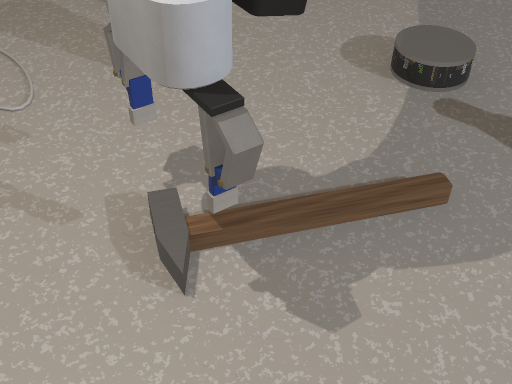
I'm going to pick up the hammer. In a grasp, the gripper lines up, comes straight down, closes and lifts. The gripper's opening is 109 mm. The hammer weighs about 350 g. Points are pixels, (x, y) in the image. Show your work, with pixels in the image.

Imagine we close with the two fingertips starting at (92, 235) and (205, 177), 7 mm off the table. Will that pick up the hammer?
Way in: clear.
The fingers overlap it by 17 mm from their tips.
They meet a corner or a slope.
That's too steep for friction to hold.
Answer: No
